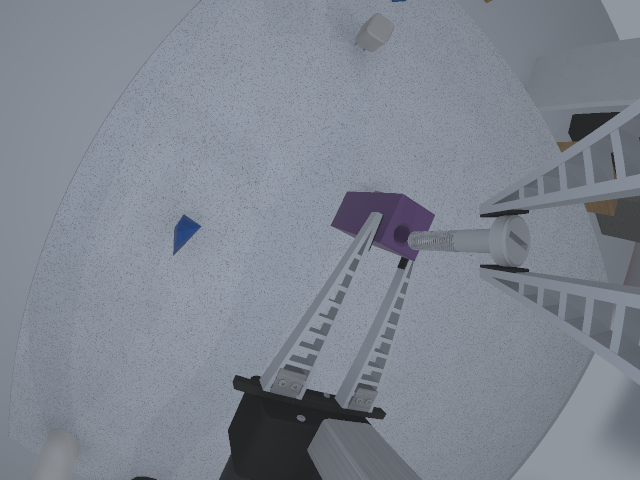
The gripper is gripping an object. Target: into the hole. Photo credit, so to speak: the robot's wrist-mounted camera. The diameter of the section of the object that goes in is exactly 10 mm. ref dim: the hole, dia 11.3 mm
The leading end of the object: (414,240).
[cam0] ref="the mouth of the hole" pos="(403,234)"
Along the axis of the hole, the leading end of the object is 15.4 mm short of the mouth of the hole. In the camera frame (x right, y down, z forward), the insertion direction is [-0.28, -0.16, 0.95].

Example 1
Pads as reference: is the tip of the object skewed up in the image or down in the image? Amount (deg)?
0°
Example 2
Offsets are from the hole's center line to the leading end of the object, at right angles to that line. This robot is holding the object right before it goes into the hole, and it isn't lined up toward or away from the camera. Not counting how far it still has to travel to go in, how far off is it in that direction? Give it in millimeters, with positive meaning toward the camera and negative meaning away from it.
+1.9 mm
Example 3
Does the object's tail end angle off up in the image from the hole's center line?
yes
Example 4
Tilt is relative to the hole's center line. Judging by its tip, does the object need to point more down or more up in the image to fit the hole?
up
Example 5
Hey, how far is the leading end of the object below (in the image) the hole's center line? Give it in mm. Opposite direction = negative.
1.6
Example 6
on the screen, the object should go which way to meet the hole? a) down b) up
b
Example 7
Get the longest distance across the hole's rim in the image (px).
19 px
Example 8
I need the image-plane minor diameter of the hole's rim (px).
16 px
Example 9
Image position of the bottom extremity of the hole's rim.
(400,244)
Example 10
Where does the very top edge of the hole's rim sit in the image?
(405,225)
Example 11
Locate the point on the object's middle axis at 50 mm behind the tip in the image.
(485,240)
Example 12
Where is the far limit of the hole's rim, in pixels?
(410,236)
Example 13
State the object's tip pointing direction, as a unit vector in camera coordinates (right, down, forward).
[-0.30, 0.00, 0.95]
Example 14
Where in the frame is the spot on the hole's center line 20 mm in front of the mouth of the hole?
(423,240)
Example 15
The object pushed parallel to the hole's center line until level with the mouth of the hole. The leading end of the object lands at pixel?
(399,236)
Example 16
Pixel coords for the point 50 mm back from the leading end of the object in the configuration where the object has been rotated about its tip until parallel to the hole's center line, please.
(482,260)
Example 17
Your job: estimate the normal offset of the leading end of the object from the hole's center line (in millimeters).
2.5 mm
